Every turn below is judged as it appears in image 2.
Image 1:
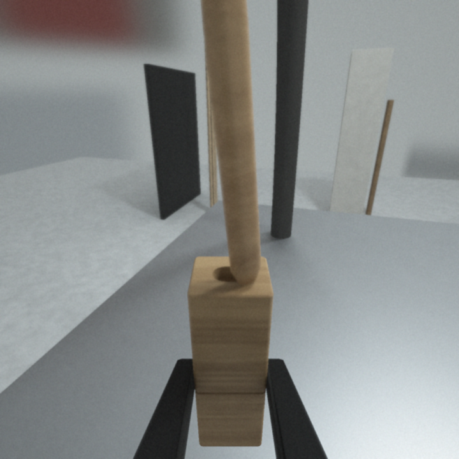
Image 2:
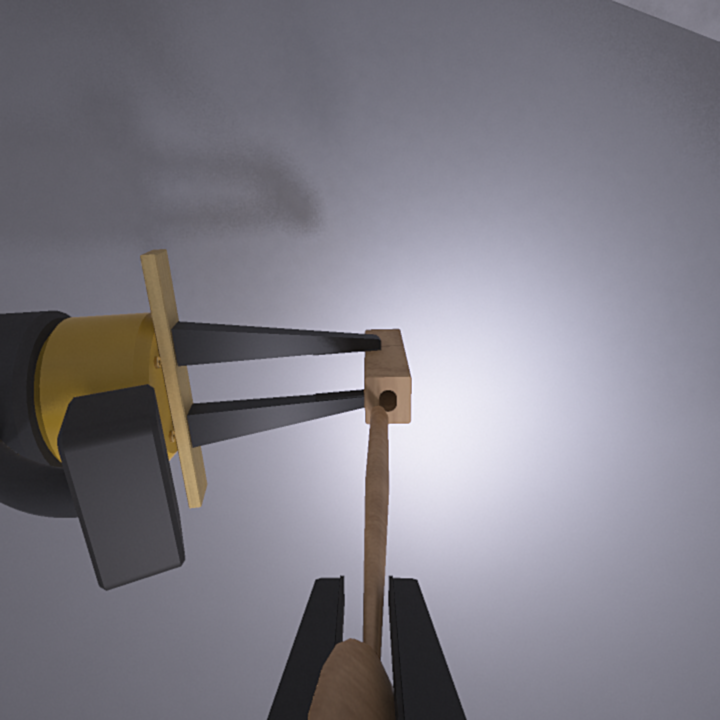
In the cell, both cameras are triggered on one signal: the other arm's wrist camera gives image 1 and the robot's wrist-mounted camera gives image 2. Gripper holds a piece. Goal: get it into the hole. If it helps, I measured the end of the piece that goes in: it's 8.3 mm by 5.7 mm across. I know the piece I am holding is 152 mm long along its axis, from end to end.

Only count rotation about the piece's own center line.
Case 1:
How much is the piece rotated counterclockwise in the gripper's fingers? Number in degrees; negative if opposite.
31
